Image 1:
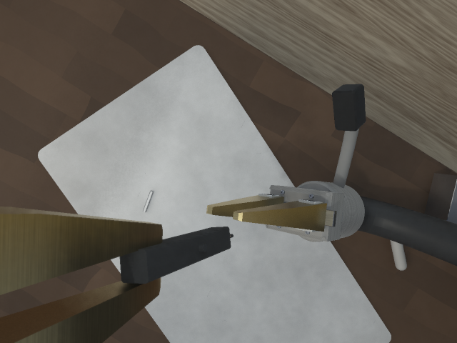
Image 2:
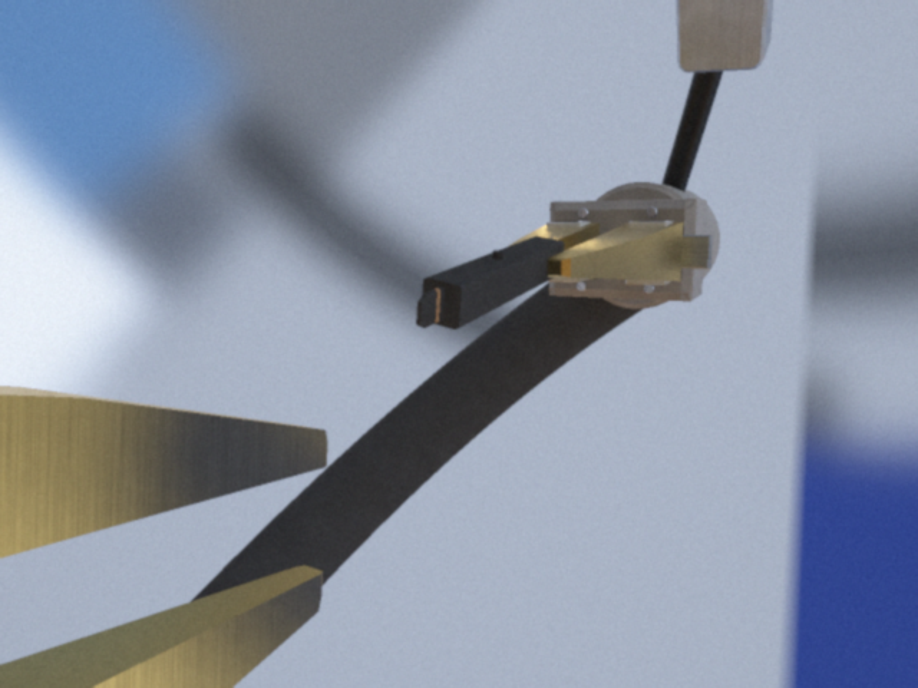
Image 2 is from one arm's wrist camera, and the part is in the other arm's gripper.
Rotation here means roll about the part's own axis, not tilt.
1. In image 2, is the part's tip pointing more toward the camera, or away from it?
toward
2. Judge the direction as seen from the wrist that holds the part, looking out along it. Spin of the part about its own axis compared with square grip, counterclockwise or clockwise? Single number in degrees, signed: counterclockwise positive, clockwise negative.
9.7
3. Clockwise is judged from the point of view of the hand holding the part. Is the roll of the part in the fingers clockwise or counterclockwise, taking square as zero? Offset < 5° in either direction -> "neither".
counterclockwise
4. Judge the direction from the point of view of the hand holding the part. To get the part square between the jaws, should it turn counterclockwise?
no
